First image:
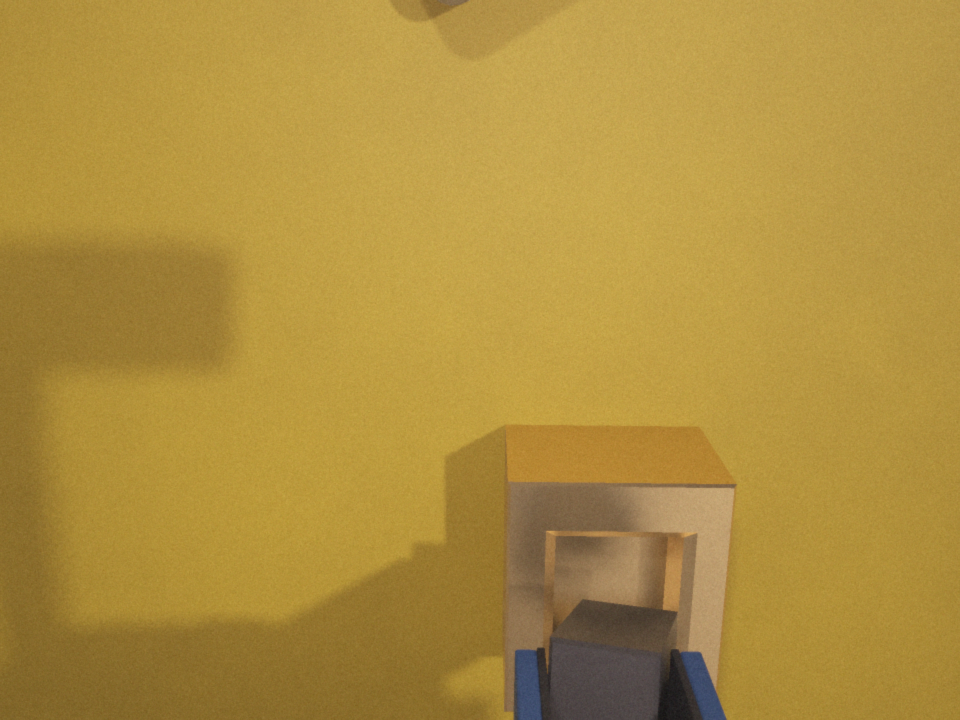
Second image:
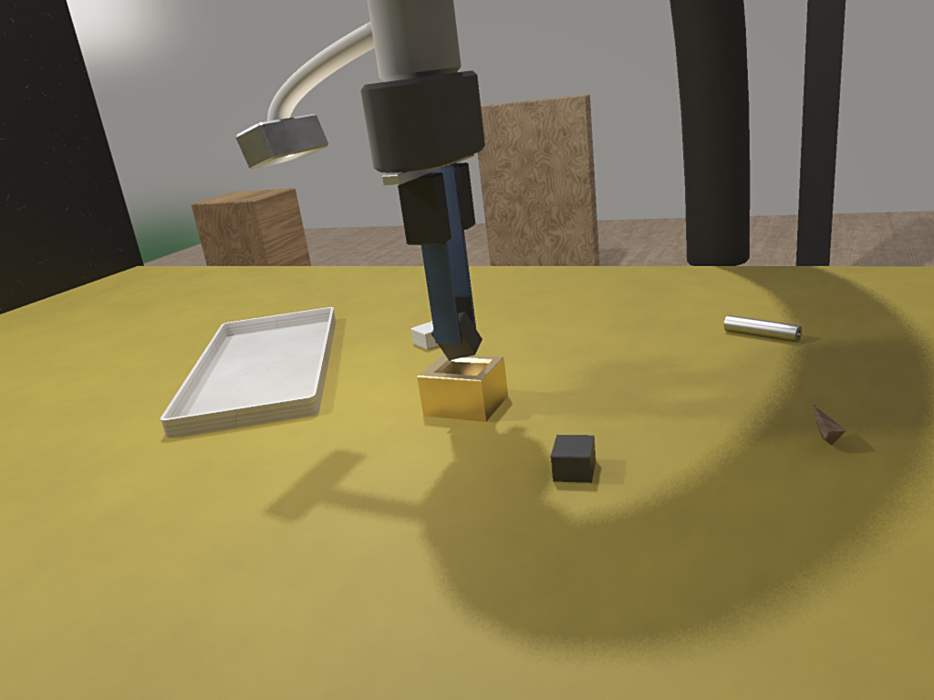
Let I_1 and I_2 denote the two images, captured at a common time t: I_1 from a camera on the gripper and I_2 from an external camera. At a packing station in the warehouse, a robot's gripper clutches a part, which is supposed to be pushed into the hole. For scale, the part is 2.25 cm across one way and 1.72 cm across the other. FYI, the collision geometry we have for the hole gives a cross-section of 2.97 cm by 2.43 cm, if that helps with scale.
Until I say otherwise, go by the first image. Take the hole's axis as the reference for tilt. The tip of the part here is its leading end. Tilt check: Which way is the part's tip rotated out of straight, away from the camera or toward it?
The tip is rotated 21° away from the camera.
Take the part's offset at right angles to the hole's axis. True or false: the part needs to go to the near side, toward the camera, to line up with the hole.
True
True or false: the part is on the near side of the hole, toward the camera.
False
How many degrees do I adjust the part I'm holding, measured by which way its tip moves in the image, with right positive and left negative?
-13°
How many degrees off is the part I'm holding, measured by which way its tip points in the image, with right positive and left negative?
13°
